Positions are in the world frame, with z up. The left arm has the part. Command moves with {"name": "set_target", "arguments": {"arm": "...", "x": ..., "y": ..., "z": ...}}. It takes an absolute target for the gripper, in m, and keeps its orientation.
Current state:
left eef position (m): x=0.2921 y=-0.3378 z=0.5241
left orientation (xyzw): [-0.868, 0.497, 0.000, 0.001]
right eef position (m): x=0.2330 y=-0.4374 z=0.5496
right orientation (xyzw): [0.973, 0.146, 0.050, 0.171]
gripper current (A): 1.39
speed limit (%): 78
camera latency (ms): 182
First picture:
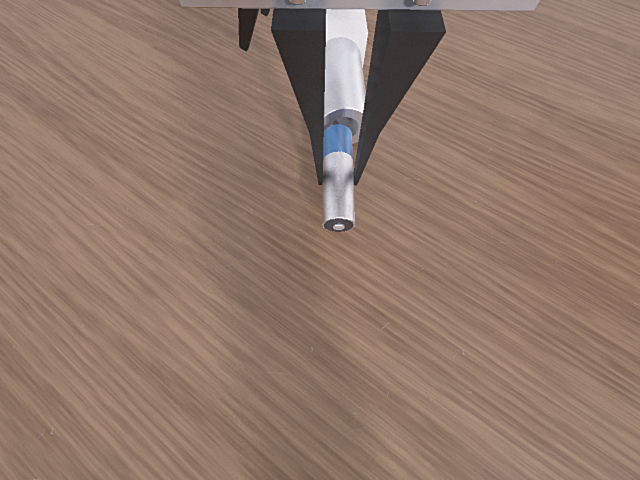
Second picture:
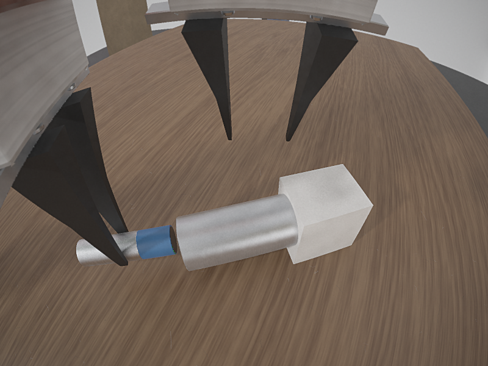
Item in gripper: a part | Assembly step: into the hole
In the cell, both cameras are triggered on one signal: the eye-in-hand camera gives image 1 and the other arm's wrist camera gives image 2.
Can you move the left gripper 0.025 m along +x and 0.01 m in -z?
{"name": "set_target", "arguments": {"arm": "left", "x": 0.3171, "y": -0.3378, "z": 0.5141}}
